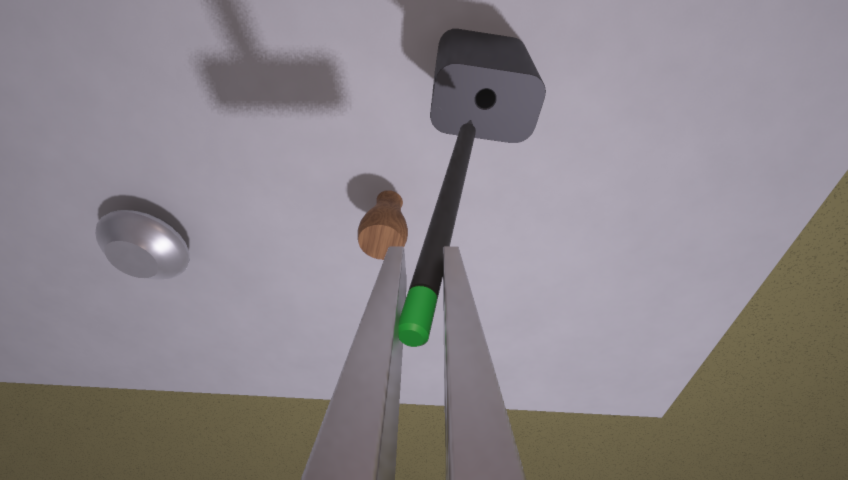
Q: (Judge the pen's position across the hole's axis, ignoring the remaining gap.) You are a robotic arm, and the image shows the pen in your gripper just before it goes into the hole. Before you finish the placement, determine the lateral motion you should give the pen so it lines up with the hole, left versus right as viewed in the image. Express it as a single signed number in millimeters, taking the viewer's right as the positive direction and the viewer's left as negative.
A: +8.7 mm
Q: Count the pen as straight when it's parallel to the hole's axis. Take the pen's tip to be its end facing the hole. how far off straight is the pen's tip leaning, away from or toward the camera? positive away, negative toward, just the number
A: +5.2°
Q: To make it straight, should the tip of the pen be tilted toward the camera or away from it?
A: The tip should be tilted 5.2° toward the camera.
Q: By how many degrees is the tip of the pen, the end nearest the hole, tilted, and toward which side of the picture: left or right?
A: 6.6° to the right
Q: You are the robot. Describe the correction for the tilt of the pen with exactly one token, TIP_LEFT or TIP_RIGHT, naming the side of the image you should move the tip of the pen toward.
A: TIP_LEFT
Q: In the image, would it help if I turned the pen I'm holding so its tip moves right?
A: No
